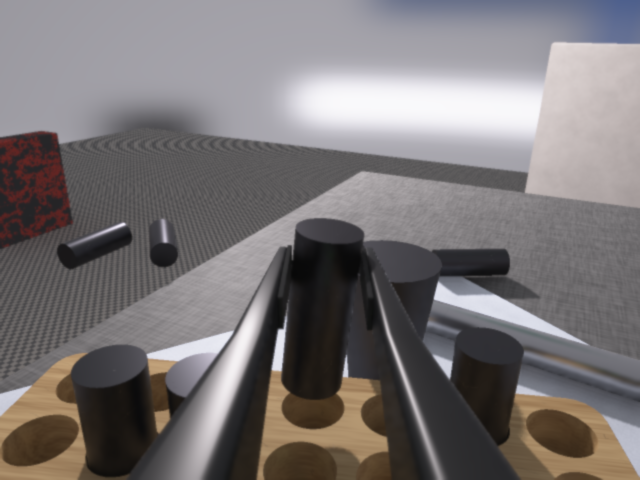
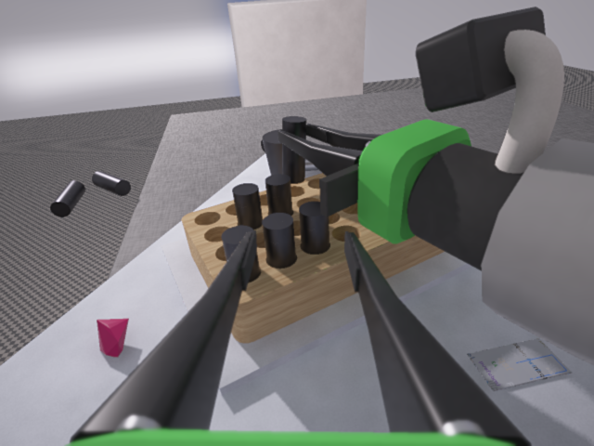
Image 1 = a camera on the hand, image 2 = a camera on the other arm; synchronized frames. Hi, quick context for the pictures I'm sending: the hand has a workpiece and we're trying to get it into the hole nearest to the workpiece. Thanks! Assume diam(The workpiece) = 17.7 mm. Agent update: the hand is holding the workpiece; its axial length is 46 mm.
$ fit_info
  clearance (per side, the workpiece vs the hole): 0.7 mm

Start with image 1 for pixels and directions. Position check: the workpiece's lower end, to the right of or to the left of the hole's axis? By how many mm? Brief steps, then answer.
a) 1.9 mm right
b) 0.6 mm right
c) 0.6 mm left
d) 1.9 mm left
Bottom at (311, 379), hole at (312, 406)
Gap along the axis ≈ 11.5 mm
Pushed straight in, it lands at (310, 411)
Its miss has a component of 2.0 px to the left
Scale that way ≈ 3.34 px/mm
Offset = 2.0 / 3.34 = 0.6 mm
=> c
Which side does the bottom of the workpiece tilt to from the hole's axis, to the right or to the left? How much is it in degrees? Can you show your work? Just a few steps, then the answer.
Bottom at (311, 379)
30 mm back along its center line: (322, 287)
If it were straight, that would be at (313, 286)
The difference has a component of 9.9 px to the right
At about 3.75 px/mm, that's 9.9 / 3.75 = 2.6 mm
Its rear end leans asin(2.6 / 30) = 5° that way, so its bottom points to the left
=> Left, 5°
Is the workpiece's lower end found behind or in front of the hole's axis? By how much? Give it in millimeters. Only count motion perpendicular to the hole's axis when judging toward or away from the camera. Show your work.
Image 1: bottom at (311, 379), hole at (312, 406)
Image 2: bottom at (293, 179), hole at (293, 191)
Let g be the gap along the axis, d the offset away from image 1's camera, and s the offset to the right in image 1
s ≈ -0.6 mm
In image 1 it looks 7.4 mm out along the axis: 0.76 g + 0.65 d = 7.4
In image 2 it looks 0.7 mm across the axis (right is positive): -0.56 d + 0.83 s = 0.7
Solving: g = 11.6 mm, d = -2.1 mm
=> In front, 2.1 mm
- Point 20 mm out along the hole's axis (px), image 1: (314, 350)
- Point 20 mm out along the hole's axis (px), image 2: (292, 168)
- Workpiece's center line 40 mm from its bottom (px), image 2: (294, 128)
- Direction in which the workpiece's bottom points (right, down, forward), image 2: [-0.01, 0.86, 0.51]
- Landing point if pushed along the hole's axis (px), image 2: (294, 192)
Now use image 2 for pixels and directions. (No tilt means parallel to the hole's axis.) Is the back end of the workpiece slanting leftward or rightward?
It slants rightward.
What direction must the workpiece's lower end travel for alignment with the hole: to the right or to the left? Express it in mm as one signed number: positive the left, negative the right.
0.7
